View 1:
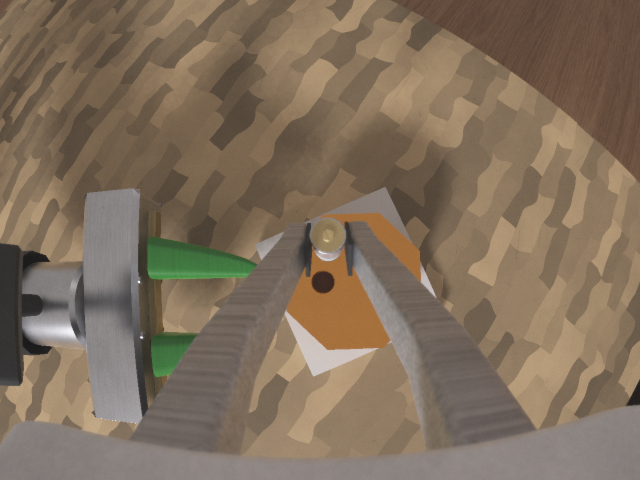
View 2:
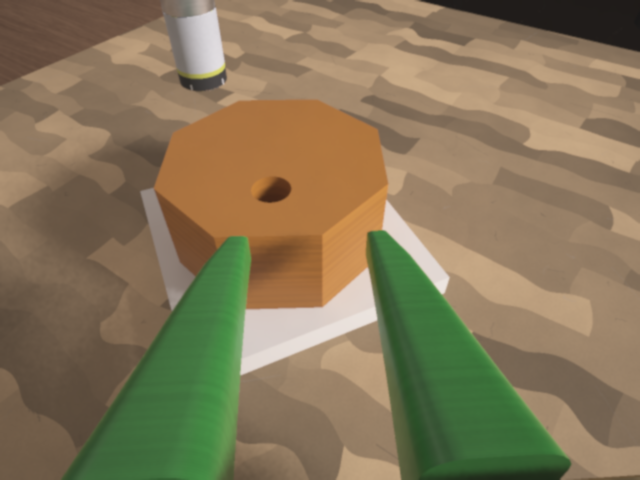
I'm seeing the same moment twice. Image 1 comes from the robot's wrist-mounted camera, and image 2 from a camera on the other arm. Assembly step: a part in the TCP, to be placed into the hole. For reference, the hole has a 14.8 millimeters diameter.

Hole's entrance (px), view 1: (322, 282)
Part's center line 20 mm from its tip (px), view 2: (190, 13)
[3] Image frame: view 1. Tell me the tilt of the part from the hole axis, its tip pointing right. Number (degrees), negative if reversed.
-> -0.3
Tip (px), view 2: (203, 80)
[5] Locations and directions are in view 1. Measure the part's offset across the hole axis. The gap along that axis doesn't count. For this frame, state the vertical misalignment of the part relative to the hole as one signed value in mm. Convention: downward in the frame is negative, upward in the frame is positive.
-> +17.7 mm
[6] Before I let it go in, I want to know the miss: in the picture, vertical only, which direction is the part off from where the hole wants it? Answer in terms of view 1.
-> Up
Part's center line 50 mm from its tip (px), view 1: (328, 235)
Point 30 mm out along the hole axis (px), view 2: (263, 118)
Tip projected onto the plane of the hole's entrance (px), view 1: (328, 254)
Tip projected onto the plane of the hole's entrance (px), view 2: (224, 182)
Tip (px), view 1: (328, 247)
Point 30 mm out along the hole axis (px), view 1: (321, 281)
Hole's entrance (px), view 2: (271, 189)
